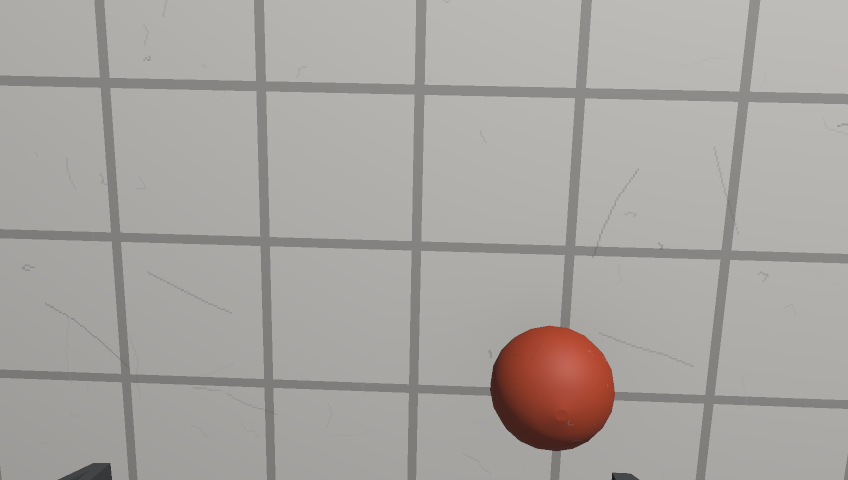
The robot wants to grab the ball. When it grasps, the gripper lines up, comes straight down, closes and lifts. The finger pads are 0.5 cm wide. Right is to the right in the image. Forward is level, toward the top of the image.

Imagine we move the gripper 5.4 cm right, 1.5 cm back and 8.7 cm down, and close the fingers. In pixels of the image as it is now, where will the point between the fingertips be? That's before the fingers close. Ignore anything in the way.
(555, 380)

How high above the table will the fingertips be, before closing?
1.7 cm

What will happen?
It's held firmly, and lifts cleanly.
